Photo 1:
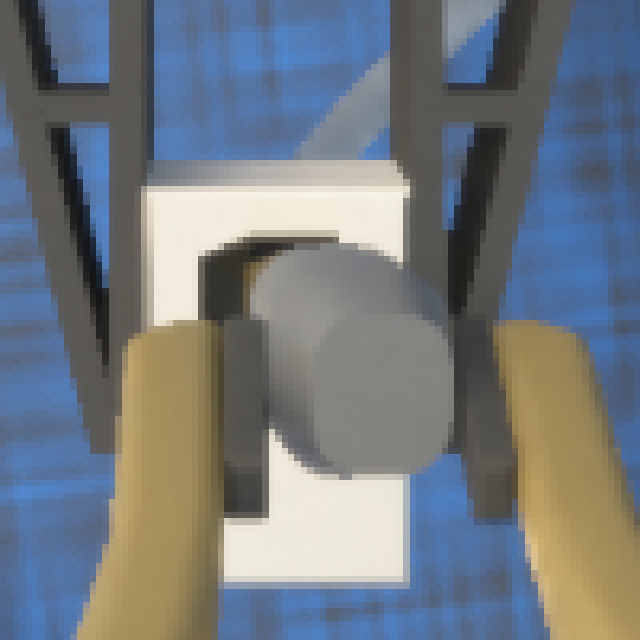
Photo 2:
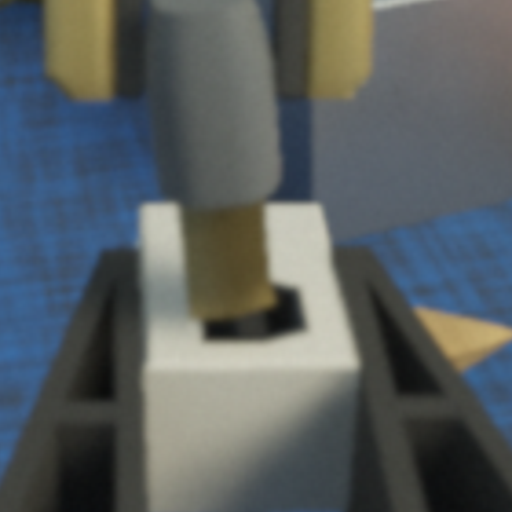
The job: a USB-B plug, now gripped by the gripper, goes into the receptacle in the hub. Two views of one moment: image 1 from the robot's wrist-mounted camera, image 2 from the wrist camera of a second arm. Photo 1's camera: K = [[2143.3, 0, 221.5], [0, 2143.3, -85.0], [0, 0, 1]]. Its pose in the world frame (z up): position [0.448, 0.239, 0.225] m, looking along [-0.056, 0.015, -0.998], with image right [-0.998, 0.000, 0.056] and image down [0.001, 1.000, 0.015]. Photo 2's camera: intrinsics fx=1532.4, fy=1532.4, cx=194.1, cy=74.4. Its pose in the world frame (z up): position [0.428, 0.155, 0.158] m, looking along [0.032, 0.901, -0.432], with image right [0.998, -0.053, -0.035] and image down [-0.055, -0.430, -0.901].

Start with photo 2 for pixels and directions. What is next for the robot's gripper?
Swing the USB-B plug's rear end 6 degrees right and 3 degrees farther from the camera, pivoting on its tip. Shift the USB-B plug 2.1 mm right and 0.7 mm farther from the camera. Then push it straight in.
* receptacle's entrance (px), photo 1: (268, 307)
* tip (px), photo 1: (301, 307)
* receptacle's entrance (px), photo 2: (252, 309)
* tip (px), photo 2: (229, 290)
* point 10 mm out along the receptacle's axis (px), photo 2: (256, 210)
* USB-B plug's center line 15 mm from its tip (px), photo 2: (214, 142)
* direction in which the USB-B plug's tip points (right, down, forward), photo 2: [0.09, 0.88, 0.47]
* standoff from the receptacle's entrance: 2.3 mm
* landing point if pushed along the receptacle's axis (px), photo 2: (228, 312)
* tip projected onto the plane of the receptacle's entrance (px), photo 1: (299, 301)
